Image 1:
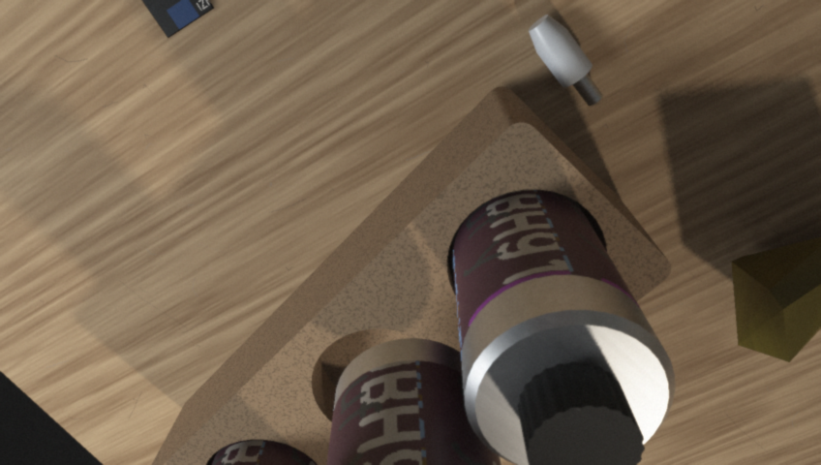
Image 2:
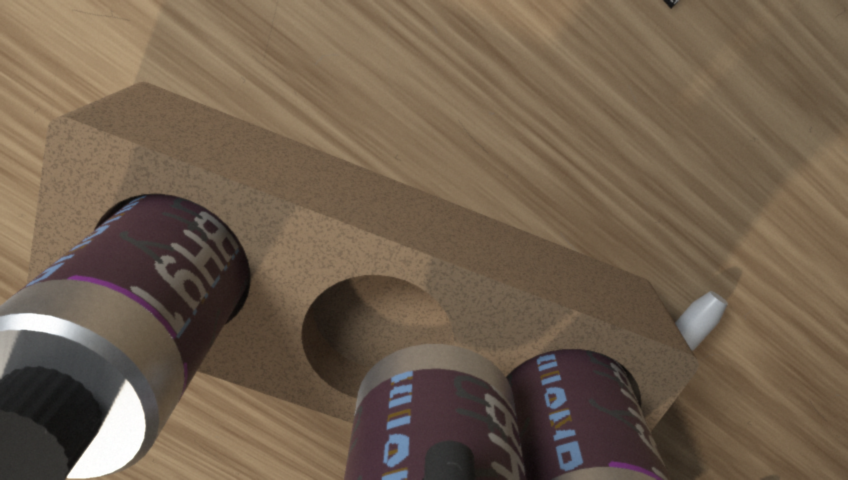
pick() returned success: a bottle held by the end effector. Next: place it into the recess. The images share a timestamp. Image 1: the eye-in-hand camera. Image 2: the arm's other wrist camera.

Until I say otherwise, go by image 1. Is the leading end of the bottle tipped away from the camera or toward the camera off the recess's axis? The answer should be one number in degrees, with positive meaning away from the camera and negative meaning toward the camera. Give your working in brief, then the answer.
If it were straight, the bottle would be seen about 41° from end-on
It's seen about 41° from end-on
Its back end leans 41 - 41 = 0°
So: 0

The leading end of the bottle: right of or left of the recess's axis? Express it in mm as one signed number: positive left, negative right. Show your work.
Leading end at (410, 394), recess at (381, 387)
Gap along the axis ≈ 20.6 mm
Pushed straight in, it lands at (412, 350)
Its miss has a component of 27.6 px right
Scale that way ≈ 3.16 px/mm
Offset = 27.6 / 3.16 = 8.7 mm
So: -8.7

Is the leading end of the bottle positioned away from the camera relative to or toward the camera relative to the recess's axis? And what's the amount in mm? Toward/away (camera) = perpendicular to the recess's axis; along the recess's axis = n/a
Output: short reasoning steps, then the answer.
Image 1: leading end at (410, 394), recess at (381, 387)
Image 2: leading end at (435, 400), recess at (377, 341)
Let g be the gap along the axis, d the offset away from image 1's camera, and s the offset to the right in image 1
s ≈ 8.7 mm
In image 1 it looks 1.1 mm out along the axis: 0.65 g + 0.76 d - 0.03 s = 1.1
In image 2 it looks 18.0 mm across the axis (right is positive): -0.9 d + 0.45 s = 18.0
Solving: g = 20.4 mm, d = -15.6 mm
So: 15.6 mm toward

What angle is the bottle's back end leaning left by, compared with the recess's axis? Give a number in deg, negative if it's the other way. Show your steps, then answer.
Leading end at (410, 394)
20 mm back along its center line: (412, 449)
If it were straight, that would be at (408, 449)
The difference has a component of 4.8 px right
At about 4.02 px/mm, that's 4.8 / 4.02 = 1.2 mm
Its back end leans asin(1.2 / 20) = 3° that way, so its leading end points left
So: -3

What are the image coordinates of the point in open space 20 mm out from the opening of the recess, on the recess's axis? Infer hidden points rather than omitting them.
(376, 433)

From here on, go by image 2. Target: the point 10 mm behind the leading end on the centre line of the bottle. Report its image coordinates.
(435, 428)

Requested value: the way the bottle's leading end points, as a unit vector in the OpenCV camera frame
[0.03, -0.48, 0.87]

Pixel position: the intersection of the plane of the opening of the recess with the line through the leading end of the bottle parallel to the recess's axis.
(436, 354)

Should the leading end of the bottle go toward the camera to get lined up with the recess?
Yes

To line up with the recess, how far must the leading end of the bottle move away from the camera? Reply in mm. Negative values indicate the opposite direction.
-2.3

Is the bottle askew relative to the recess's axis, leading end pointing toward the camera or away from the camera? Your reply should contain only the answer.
Toward

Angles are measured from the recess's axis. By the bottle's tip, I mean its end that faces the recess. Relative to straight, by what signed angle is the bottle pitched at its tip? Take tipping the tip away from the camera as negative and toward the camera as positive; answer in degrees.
+3°
